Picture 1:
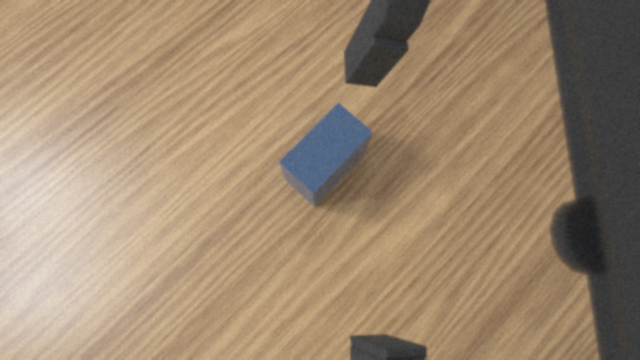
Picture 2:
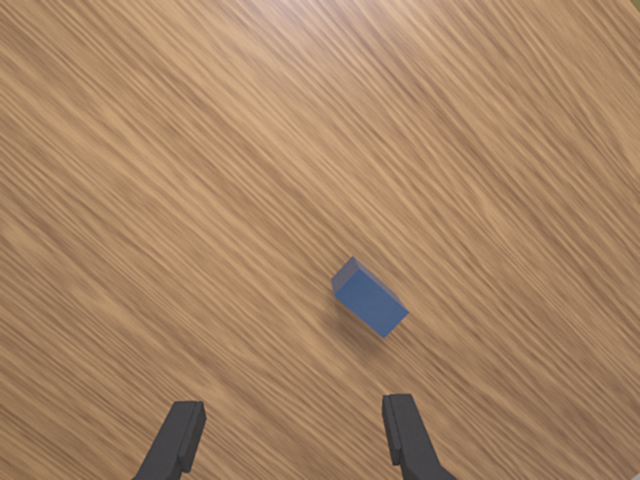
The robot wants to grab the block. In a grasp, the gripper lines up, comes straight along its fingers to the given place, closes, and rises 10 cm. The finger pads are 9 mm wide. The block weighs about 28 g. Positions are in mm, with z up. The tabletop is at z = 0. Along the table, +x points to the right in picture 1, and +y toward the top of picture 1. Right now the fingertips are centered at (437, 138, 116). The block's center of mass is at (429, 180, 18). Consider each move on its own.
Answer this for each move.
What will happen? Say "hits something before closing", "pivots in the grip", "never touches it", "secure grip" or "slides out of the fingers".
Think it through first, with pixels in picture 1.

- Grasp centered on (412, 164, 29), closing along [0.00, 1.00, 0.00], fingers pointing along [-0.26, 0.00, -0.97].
Open fingertips: (292, 120) and (290, 252)
Their height above the table: 29 mm
Way in: clear.
The fingers overlap it by 8 mm from their tips.
They meet a corner or a slope.
That's too steep for friction to hold.
Answer: slides out of the fingers

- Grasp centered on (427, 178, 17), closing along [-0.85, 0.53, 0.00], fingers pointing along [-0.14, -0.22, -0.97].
Open fingertips: (269, 129) and (376, 193)
Their height above the table: 17 mm
Way in: clear.
The fingers overlap it by 19 mm from their tips.
Width at the pads: 24 mm
Once gripped, the pads press on it head-on.
Weight: about 28 g
Center of mass: (325, 157)
The pads can hold that.
Answer: secure grip

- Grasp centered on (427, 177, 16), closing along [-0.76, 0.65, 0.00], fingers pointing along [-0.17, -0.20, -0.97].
Open fingertips: (275, 124) and (371, 202)
Their height above the table: 16 mm
Way in: clear.
The fingers overlap it by 21 mm from their tips.
Width at the pads: 22 mm
Once gripped, the pads press on it head-on.
Weight: about 28 g
Center of mass: (325, 157)
The pads can hold that.
Answer: secure grip

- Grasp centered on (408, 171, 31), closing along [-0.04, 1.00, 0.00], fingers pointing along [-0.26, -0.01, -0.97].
Open fingertips: (280, 103) and (283, 234)
Their height above the table: 31 mm
Way in: clear.
The fingers overlap it by 5 mm from their tips.
They meet a corner or a slope.
That's too steep for friction to hold.
Answer: slides out of the fingers

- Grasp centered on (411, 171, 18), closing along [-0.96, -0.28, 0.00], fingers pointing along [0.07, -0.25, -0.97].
Open fingertips: (227, 191) and (351, 157)
Their height above the table: 18 mm
Way in: a finger hits the block at (364, 124).
Answer: hits something before closing

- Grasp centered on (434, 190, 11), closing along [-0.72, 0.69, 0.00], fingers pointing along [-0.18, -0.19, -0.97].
Open fingertips: (292, 103) and (381, 182)
Their height above the table: 11 mm
Way in: clear.
The fingers overlap it by 26 mm from their tips.
Width at the pads: 22 mm
Once gripped, the pads press on it head-on.
Weight: about 28 g
Center of mass: (325, 157)
The pads can hold that.
Answer: secure grip
